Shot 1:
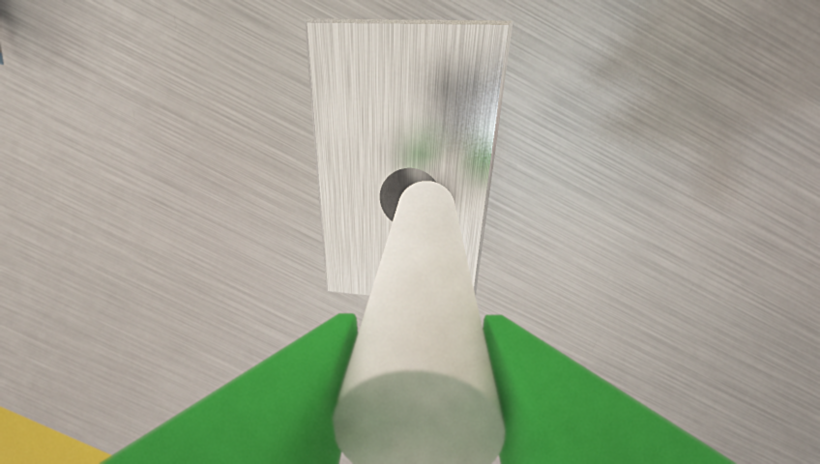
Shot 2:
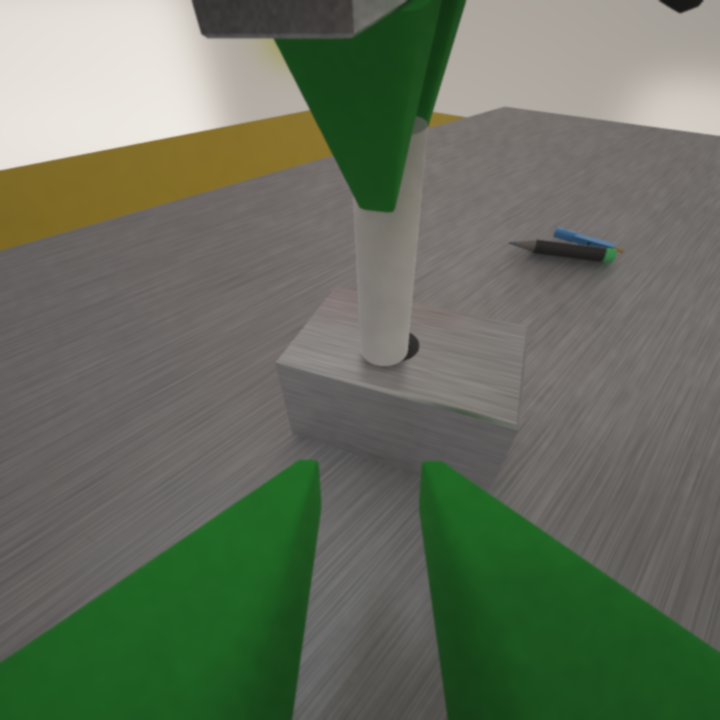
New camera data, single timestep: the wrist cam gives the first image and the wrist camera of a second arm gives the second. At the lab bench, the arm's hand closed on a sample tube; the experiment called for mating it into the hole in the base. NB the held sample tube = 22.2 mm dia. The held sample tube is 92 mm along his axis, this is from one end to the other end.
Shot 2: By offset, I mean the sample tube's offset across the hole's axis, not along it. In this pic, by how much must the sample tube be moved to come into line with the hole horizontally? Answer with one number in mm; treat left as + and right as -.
-5 mm

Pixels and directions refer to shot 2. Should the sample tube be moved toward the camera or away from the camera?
away from the camera

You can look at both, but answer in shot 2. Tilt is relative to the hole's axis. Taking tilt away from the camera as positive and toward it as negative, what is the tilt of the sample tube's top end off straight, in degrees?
-4°
